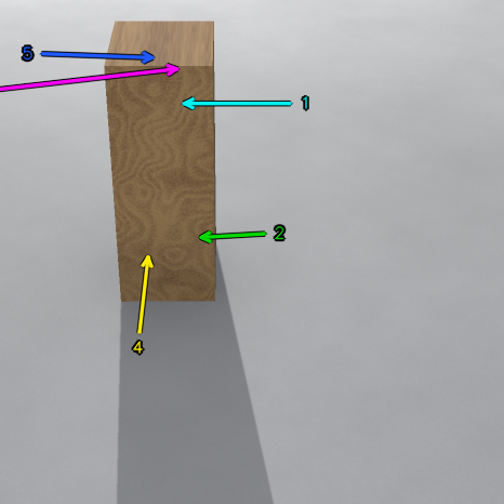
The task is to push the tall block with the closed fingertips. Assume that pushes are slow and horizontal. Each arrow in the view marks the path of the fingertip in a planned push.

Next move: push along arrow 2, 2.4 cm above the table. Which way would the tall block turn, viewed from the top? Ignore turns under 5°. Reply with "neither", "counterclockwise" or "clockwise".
clockwise
